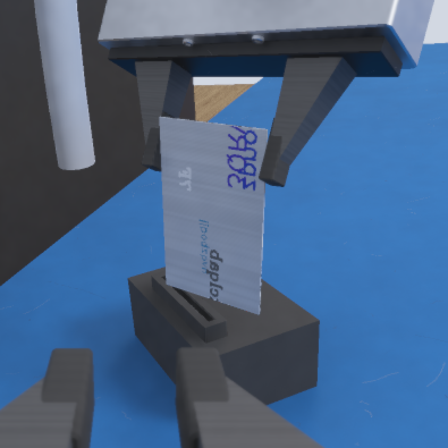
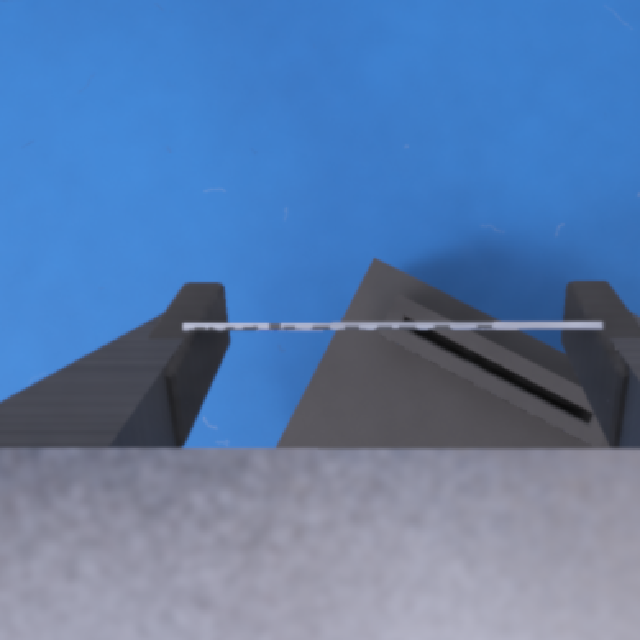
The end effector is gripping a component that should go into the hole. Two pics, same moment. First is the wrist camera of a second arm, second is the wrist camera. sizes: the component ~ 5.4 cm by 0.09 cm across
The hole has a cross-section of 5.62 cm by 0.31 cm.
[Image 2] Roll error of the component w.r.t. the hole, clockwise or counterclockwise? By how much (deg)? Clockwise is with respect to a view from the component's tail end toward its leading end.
Counterclockwise, 27 degrees
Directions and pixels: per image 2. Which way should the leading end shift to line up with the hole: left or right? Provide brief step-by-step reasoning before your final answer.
Leading end at (408,328), hole at (495,368)
Gap along the axis ≈ 10.5 mm
Pushed straight in, it lands at (408,329)
Its miss has a component of 85.7 px left
Scale that way ≈ 3.66 px/mm
Offset = 85.7 / 3.66 = 23.4 mm
Final answer: Right
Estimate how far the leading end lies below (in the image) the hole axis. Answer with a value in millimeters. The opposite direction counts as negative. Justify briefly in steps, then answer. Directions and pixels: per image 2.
Leading end at (408,328), hole at (495,368)
Gap along the axis ≈ 10.5 mm
Pushed straight in, it lands at (408,329)
Its miss has a component of 39.1 px up in the image
Scale that way ≈ 3.72 px/mm
Offset = 39.1 / 3.72 = 10.5 mm
Final answer: -10.5
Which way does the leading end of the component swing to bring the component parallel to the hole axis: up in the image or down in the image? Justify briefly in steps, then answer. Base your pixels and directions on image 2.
Leading end at (408,328)
50 mm back along its center line: (400,327)
If it were straight, that would be at (408,316)
The difference has a component of 11.2 px down in the image
At about 5.5 px/mm, that's 11.2 / 5.5 = 2.0 mm
Its tail end leans asin(2.0 / 50) = 2° that way, so its leading end points up in the image
Final answer: Down
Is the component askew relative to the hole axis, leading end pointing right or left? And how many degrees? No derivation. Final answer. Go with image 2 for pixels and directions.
Right, 2 degrees
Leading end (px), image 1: (210,298)
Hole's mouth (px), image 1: (185,295)
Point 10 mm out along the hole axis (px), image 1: (184,279)
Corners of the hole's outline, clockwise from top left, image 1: (161,275), (165,274), (214,318), (208,320)
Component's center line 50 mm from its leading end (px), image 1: (210,202)
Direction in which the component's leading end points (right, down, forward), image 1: [0.07, 0.88, 0.47]
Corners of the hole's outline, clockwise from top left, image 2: (405,316), (594,413), (589,424), (400,326)
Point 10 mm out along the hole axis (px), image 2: (500,369)
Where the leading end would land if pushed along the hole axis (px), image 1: (211,316)
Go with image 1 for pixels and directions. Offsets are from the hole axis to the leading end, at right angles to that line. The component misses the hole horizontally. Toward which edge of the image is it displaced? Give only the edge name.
right
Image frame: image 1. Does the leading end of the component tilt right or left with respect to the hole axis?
Left
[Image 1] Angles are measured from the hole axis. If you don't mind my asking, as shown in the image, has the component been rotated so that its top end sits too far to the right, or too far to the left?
Its top end sits 3° too far to the right.
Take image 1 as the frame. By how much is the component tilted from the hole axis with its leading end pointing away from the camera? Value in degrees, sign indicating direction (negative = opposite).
-1
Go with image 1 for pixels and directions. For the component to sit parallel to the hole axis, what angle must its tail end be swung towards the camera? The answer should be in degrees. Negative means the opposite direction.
1
